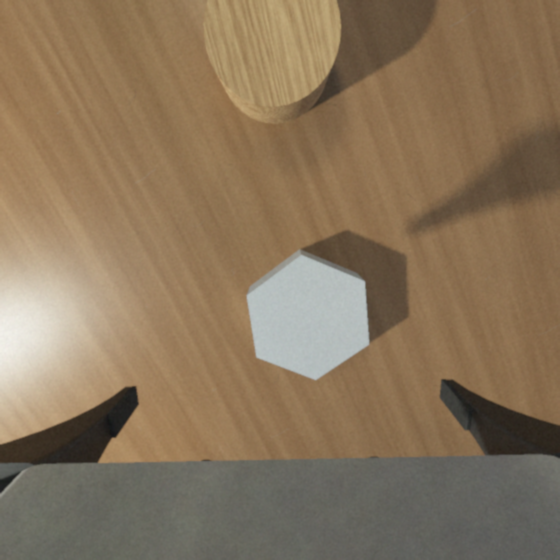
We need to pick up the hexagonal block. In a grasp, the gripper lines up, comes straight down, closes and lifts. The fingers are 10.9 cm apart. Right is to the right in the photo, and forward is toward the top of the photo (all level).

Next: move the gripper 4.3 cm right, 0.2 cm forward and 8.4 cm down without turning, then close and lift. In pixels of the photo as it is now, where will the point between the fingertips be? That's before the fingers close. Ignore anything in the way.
(357, 309)

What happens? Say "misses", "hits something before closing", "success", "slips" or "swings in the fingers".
hits something before closing
